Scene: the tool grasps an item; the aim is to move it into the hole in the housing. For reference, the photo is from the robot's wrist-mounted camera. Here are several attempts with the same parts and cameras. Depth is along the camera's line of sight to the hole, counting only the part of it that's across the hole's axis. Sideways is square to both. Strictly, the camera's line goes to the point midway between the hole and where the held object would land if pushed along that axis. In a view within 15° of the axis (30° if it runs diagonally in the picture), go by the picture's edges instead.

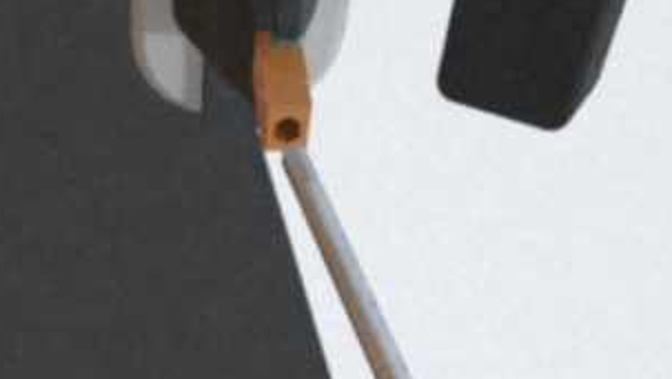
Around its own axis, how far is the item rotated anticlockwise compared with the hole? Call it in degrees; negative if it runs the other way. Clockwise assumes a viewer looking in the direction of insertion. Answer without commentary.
0
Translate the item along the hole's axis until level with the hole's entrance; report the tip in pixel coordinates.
(288, 122)

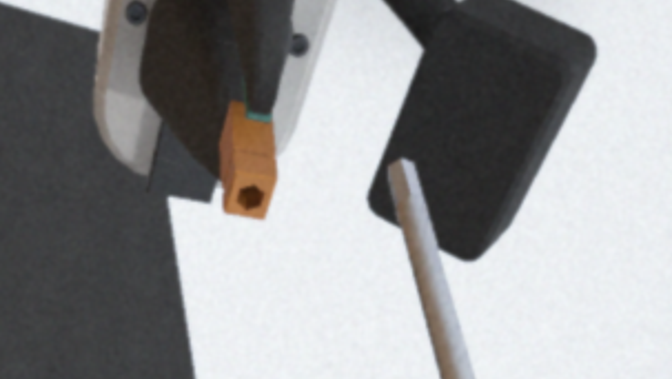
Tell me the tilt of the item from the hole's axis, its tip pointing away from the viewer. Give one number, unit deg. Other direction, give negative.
-2
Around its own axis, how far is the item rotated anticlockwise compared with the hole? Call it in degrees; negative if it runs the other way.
18
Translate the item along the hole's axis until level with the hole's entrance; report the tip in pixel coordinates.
(398, 161)

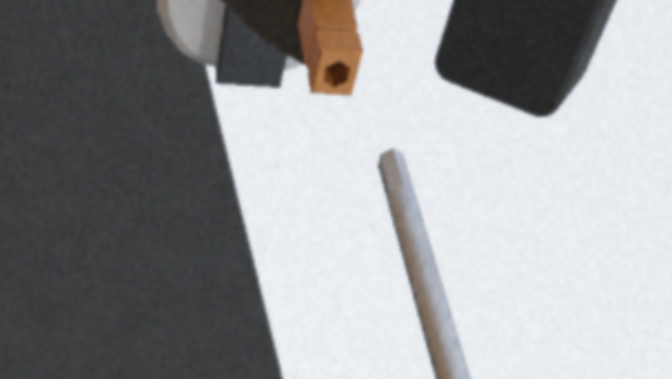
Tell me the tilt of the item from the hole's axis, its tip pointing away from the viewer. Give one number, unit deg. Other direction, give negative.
1
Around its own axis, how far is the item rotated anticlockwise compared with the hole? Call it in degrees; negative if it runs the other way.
5
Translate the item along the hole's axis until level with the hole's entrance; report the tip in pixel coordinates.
(370, 73)

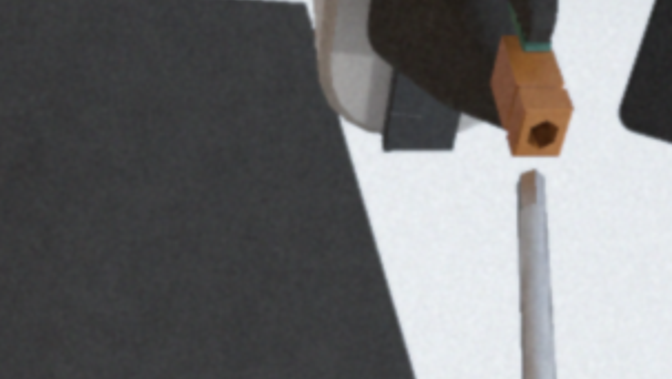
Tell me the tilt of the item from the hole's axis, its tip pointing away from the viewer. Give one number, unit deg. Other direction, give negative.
4
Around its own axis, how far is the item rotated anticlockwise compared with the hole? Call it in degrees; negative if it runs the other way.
-5
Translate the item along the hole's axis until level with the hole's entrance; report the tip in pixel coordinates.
(529, 177)

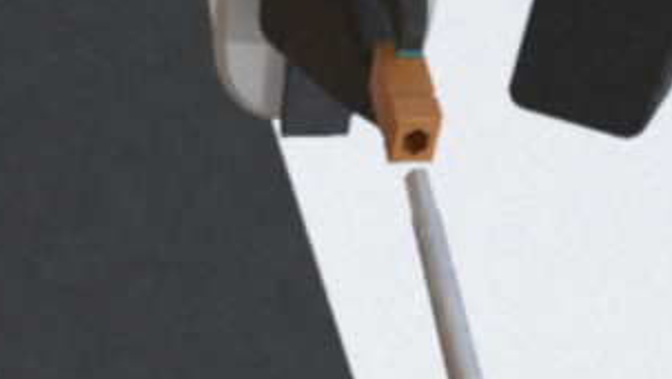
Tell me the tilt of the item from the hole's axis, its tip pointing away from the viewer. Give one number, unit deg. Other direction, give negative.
3
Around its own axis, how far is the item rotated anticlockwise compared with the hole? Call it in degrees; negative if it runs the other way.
20
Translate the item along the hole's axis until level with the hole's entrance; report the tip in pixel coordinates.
(411, 159)

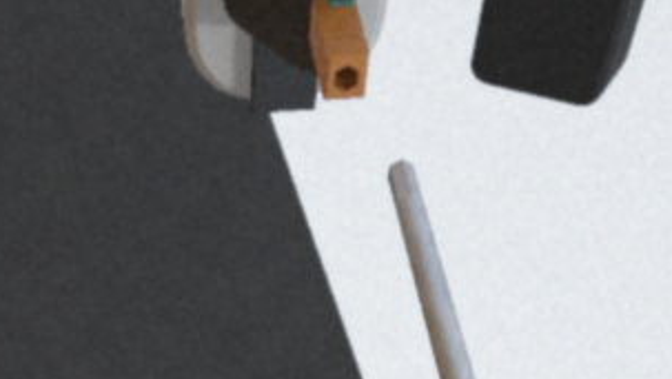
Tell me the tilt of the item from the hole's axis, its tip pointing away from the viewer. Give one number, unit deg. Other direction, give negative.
0
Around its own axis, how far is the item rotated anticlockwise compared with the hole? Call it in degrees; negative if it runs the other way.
-2
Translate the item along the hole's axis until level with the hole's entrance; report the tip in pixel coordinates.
(373, 75)

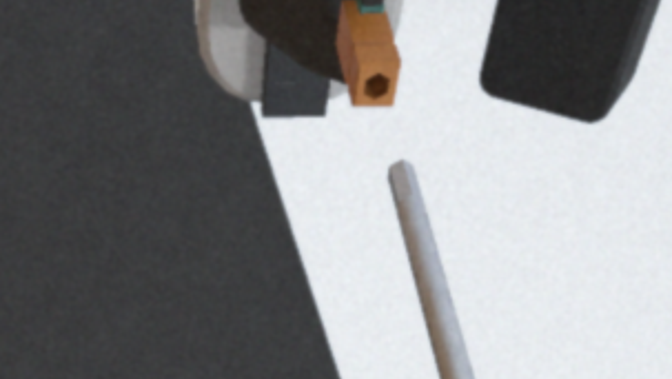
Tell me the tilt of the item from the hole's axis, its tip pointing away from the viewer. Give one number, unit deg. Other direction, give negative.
0
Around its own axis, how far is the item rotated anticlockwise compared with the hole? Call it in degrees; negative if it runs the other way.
0
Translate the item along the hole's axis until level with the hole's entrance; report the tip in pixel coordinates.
(376, 86)

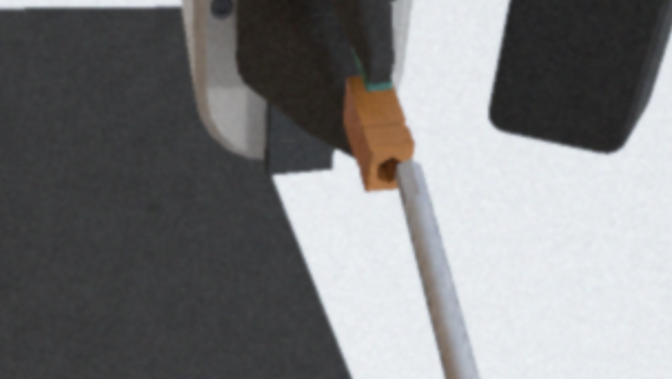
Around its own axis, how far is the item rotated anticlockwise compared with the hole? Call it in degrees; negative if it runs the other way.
-3
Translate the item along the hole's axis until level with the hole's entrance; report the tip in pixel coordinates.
(401, 149)
